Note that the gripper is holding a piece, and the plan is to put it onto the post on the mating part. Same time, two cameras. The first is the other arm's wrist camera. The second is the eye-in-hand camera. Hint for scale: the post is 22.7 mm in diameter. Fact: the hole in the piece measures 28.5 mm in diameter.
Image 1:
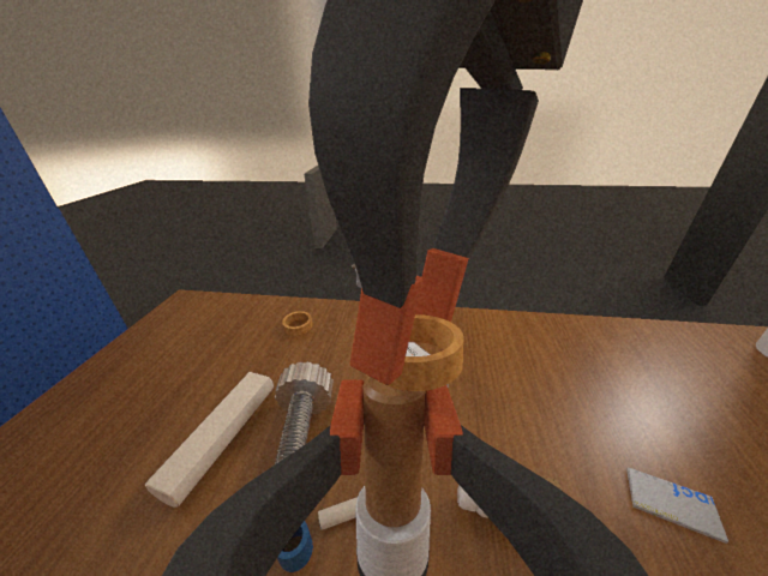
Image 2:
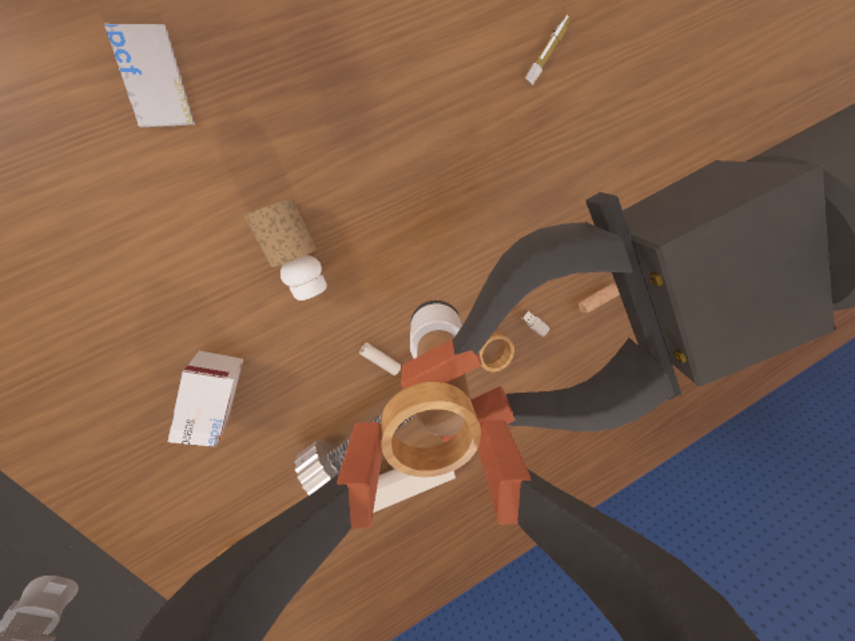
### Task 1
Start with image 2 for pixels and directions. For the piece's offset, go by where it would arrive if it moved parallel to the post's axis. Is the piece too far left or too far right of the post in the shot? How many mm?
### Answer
Left, 7 mm
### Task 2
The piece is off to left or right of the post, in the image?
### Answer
Left
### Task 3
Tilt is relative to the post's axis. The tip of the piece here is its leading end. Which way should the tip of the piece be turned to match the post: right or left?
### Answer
Right
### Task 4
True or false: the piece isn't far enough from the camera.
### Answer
True
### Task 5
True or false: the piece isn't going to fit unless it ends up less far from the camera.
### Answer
False
